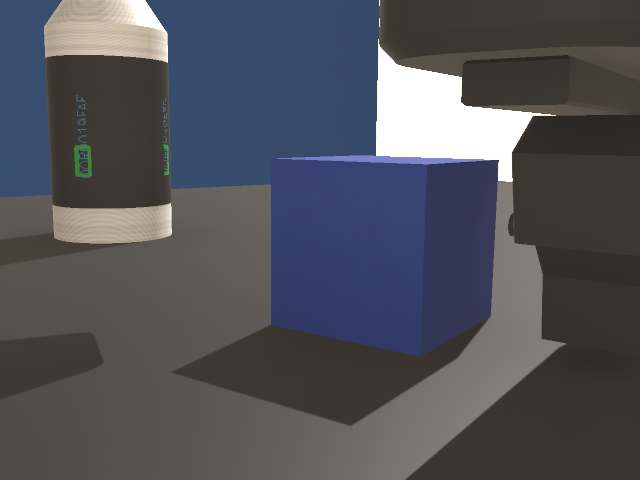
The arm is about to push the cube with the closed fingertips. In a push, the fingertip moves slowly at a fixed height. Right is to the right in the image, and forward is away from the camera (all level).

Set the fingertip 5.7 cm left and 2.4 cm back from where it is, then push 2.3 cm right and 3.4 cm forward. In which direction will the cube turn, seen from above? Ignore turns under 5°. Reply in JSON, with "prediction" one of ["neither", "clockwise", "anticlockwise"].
{"prediction": "anticlockwise"}
